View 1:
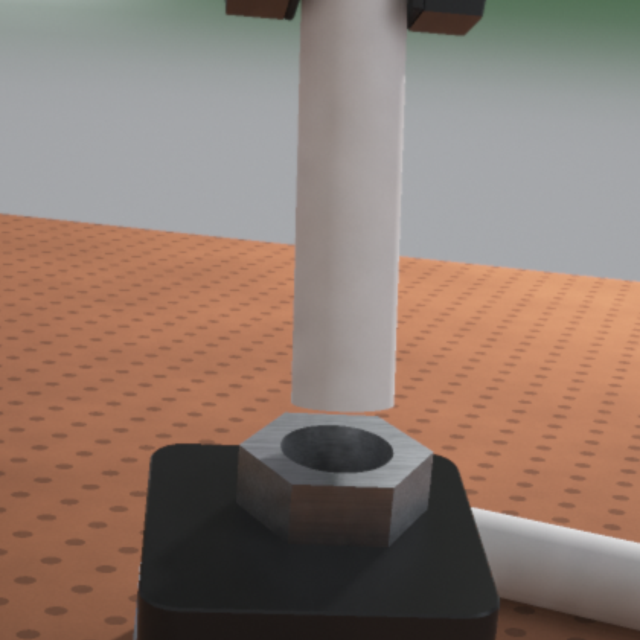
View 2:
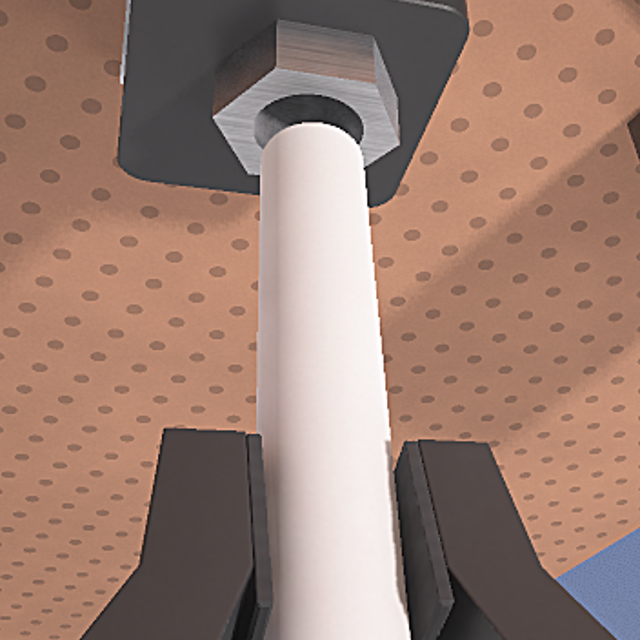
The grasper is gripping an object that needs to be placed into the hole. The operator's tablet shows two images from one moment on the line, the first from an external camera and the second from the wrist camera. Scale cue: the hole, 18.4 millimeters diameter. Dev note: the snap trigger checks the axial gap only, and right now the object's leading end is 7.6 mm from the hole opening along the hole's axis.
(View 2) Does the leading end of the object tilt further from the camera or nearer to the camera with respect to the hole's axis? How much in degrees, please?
Further, 14°
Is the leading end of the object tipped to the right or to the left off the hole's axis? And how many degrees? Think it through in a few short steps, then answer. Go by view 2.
Leading end at (312, 164)
50 mm back along its center line: (322, 408)
If it were straight, that would be at (313, 456)
The difference has a component of 8.9 px to the right
At about 7.63 px/mm, that's 8.9 / 7.63 = 1.2 mm
Its tail end leans asin(1.2 / 50) = 1° that way, so its leading end points to the left
Final answer: Left, 1°
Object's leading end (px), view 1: (342, 403)
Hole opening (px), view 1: (337, 448)
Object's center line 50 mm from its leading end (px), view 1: (351, 87)
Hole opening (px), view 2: (308, 131)
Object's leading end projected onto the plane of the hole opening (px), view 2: (312, 128)
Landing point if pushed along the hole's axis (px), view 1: (339, 446)
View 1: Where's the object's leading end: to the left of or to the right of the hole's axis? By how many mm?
Right, 0.3 mm
